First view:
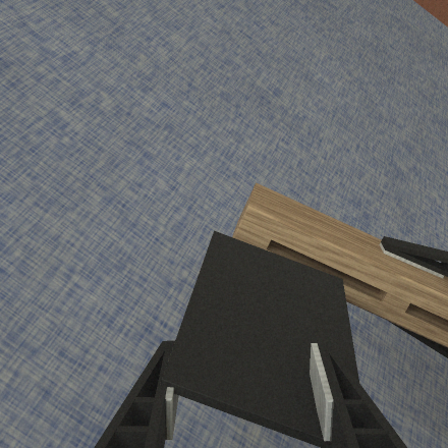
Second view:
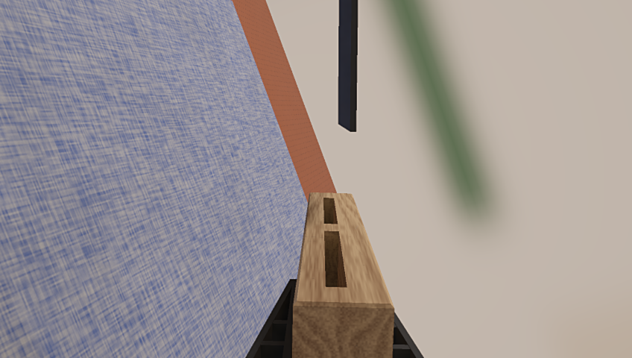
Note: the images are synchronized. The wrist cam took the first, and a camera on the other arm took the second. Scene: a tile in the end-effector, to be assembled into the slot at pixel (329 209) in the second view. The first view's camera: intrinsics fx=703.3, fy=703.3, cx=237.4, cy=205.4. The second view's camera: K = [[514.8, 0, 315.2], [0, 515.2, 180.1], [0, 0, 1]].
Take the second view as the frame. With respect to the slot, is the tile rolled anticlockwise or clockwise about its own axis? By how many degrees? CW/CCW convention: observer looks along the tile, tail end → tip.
anticlockwise, 3.4°
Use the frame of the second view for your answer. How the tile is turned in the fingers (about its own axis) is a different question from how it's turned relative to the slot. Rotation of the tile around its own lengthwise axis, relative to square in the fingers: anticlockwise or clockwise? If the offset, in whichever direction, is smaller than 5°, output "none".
clockwise
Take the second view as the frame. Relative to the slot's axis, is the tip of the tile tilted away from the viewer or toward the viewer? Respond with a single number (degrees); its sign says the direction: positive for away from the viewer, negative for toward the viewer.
1.9
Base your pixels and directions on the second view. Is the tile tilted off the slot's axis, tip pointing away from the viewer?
yes
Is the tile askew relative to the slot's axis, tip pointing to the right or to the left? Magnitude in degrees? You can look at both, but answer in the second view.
right, 1.3°
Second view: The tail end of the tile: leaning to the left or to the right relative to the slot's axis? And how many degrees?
left, 1.3°
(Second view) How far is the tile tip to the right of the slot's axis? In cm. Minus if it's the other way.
0.54
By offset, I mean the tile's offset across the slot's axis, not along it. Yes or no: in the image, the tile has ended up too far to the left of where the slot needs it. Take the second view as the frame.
No
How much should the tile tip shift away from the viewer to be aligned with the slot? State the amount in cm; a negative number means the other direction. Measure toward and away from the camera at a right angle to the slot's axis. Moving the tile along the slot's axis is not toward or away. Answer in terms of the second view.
-2.30
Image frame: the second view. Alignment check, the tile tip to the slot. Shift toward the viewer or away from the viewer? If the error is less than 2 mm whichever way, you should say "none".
toward
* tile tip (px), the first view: [277, 257]
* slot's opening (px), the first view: [326, 270]
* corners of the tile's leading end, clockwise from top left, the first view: [214, 230], [342, 278], [340, 284], [211, 236]
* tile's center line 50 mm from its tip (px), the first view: [272, 320]
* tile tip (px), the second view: [346, 127]
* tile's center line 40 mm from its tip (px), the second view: [347, 26]
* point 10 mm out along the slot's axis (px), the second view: [330, 182]
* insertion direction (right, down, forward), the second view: [-0.02, 0.99, 0.14]
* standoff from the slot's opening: 2.95 cm
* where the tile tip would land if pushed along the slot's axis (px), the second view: [343, 199]
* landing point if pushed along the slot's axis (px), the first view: [280, 233]
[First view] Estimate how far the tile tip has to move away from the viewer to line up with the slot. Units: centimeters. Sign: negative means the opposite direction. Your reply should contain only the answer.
1.49
